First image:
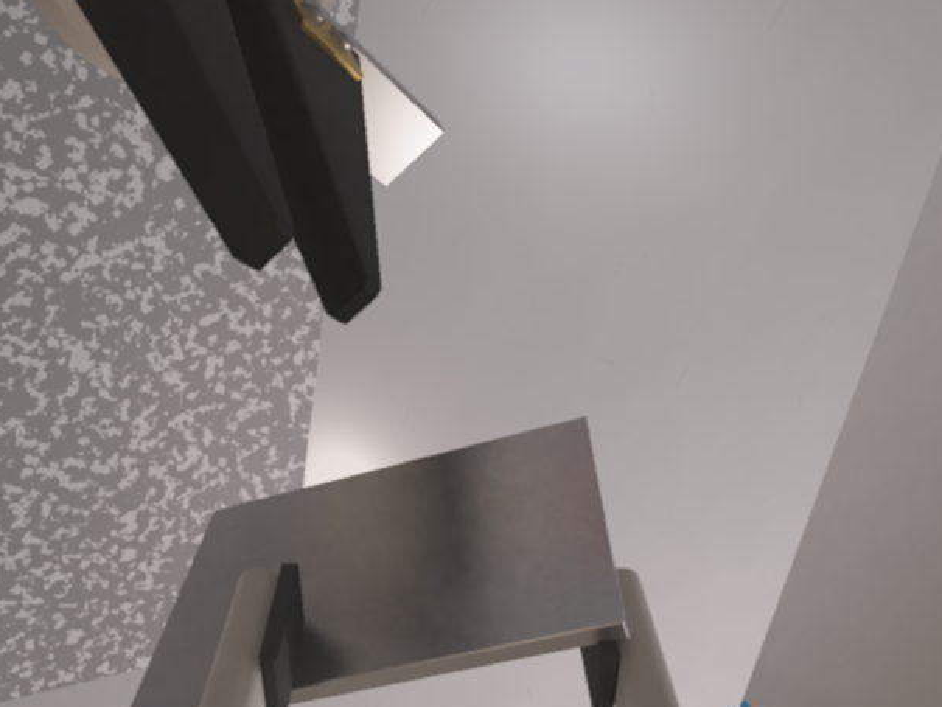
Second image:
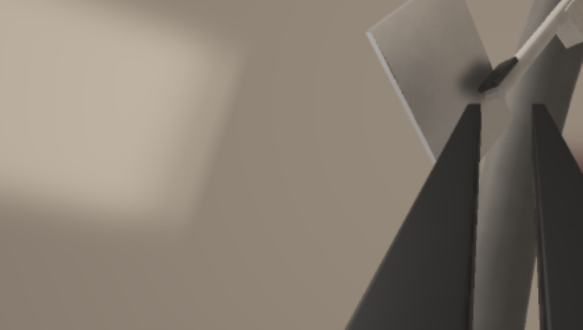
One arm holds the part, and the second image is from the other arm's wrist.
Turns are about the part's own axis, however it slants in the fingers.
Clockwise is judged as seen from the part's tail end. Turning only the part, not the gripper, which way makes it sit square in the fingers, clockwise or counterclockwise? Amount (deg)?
19° clockwise
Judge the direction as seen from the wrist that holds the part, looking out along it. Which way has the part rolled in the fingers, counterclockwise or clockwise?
counterclockwise
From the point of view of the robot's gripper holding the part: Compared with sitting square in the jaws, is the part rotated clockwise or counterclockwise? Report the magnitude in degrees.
19° counterclockwise
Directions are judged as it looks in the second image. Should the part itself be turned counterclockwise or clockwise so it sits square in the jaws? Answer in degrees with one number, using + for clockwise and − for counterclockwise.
-19
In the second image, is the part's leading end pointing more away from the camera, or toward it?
toward
